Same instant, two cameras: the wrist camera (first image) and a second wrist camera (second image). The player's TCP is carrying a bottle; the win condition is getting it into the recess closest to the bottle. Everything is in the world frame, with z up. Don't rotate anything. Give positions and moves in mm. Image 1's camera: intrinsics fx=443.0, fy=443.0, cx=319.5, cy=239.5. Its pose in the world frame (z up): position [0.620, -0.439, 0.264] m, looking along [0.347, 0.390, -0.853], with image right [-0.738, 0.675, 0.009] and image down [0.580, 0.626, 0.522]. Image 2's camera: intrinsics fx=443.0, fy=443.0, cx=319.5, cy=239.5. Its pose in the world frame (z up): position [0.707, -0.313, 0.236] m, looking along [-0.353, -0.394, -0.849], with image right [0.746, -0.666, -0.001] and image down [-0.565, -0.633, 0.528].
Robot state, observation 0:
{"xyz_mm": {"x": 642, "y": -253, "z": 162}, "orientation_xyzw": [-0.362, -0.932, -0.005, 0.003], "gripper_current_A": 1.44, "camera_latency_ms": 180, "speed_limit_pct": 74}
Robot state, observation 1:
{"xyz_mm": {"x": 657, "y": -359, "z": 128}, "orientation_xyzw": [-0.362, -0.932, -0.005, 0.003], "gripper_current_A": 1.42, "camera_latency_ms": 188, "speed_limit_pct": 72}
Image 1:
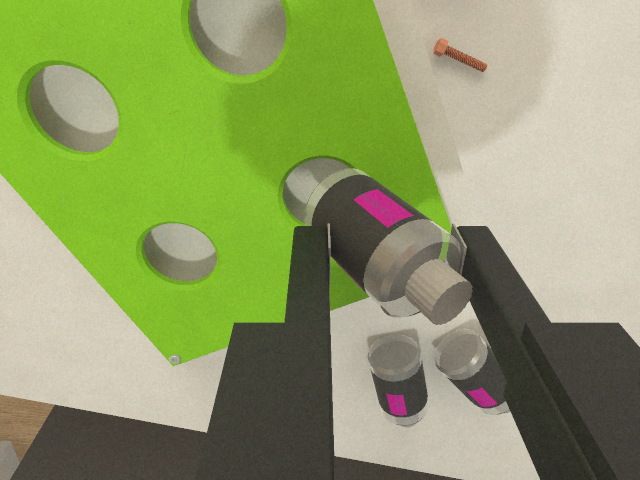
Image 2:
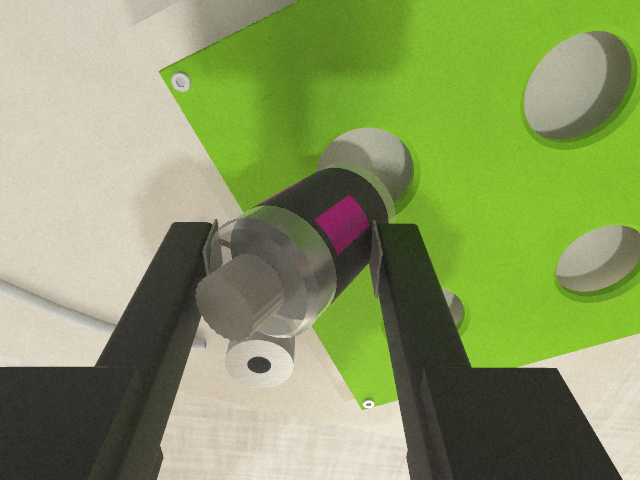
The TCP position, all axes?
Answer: {"x": 657, "y": -359, "z": 128}
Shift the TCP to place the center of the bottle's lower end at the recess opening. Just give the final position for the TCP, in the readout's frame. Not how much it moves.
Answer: {"x": 665, "y": -359, "z": 112}
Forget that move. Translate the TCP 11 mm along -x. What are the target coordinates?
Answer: {"x": 646, "y": -359, "z": 128}
